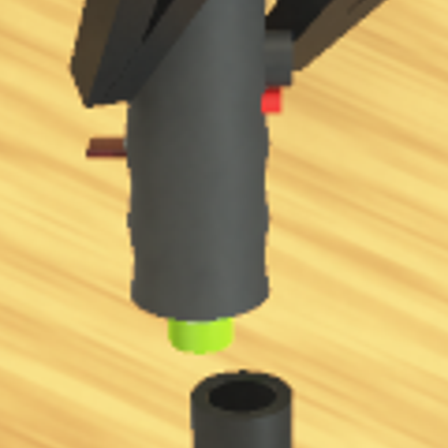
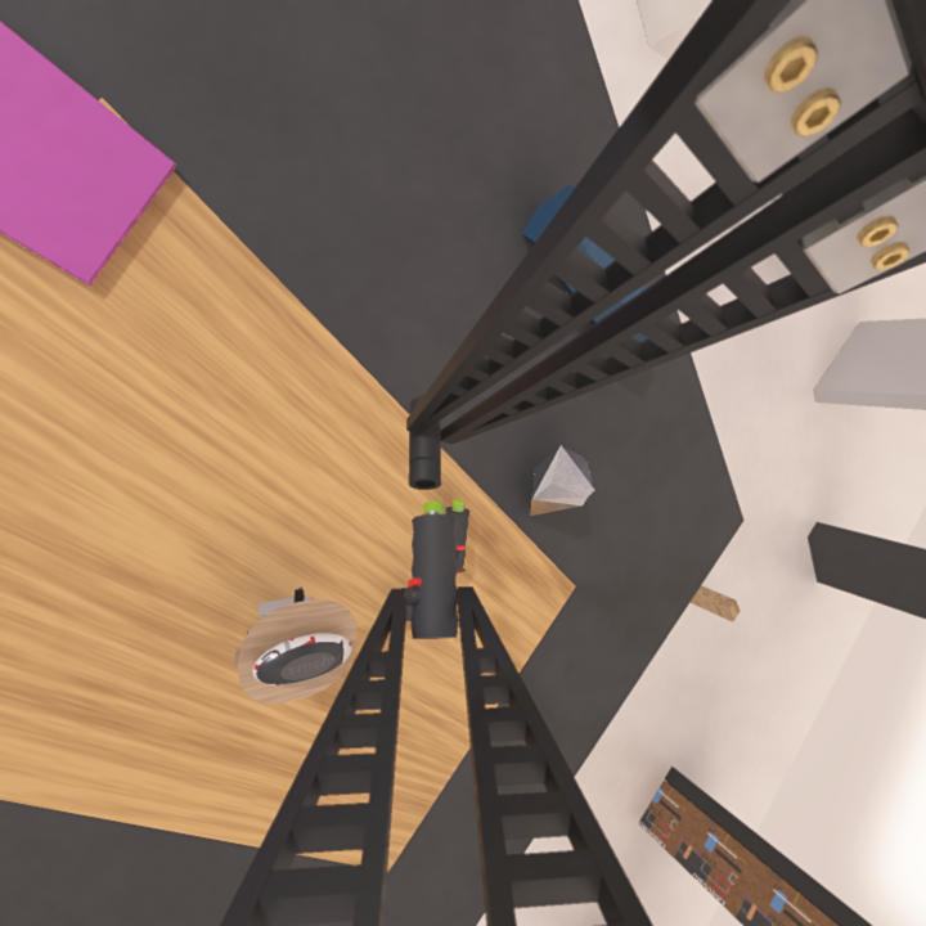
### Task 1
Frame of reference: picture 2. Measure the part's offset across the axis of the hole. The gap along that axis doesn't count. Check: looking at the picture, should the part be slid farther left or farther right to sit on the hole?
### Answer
Farther left
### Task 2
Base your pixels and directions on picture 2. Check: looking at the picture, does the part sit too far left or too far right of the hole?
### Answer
Too far right
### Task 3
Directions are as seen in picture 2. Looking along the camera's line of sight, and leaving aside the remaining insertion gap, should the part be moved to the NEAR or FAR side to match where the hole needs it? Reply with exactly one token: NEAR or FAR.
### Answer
NEAR
